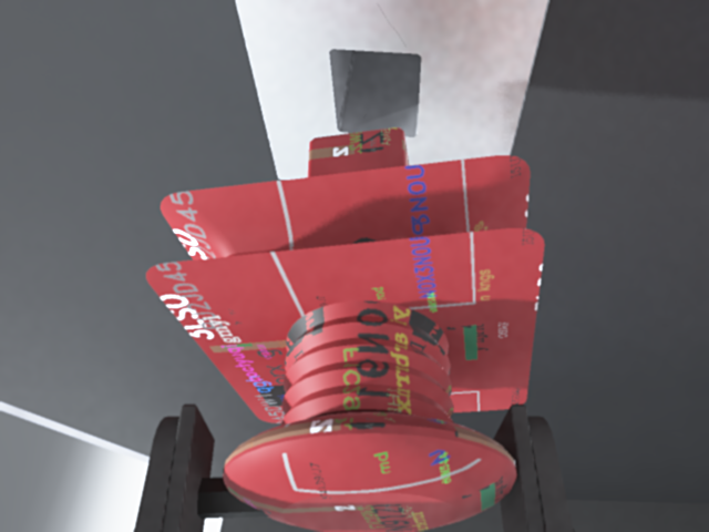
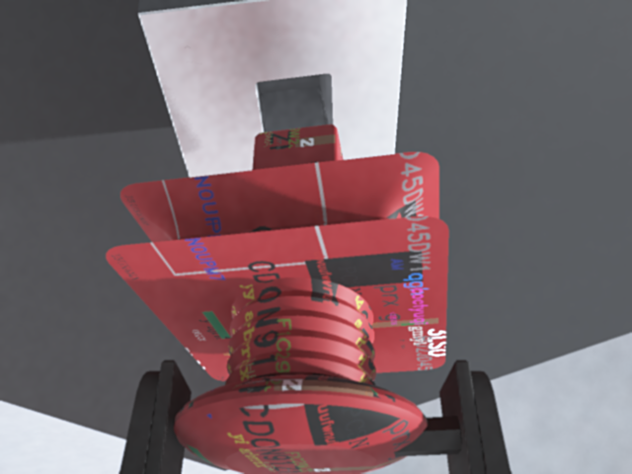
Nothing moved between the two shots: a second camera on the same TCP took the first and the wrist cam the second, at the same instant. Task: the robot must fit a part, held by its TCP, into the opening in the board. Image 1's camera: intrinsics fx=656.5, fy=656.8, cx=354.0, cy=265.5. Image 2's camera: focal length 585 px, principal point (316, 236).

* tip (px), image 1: (365, 173)
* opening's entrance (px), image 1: (376, 96)
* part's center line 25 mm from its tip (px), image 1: (367, 286)
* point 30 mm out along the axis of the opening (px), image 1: (355, 222)
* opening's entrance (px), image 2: (297, 117)
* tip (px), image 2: (305, 163)
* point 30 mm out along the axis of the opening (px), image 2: (313, 213)
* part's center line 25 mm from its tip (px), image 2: (303, 263)
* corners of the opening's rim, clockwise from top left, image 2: (254, 82), (331, 72), (333, 148), (266, 157)
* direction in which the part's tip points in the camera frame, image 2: [0.00, -0.83, 0.56]
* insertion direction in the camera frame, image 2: [-0.13, -0.78, 0.61]
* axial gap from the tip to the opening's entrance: 17 mm
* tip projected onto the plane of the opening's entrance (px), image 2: (296, 110)
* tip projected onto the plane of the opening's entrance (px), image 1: (376, 103)
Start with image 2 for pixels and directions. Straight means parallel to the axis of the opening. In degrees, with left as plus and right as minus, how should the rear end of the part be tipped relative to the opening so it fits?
-8°
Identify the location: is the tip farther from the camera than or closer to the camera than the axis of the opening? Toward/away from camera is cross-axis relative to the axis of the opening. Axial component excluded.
closer
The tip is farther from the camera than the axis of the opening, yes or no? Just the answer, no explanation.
no
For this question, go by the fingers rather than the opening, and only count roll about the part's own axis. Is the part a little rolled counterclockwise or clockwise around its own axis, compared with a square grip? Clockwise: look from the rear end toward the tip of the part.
counterclockwise
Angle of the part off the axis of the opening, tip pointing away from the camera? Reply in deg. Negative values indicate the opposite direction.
-4
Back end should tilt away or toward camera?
toward
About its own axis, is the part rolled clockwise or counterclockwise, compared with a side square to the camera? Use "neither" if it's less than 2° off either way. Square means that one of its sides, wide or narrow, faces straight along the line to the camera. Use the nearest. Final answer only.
counterclockwise
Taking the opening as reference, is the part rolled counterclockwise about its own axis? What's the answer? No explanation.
yes
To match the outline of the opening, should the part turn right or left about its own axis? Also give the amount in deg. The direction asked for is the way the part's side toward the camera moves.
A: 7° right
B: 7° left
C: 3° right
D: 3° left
A
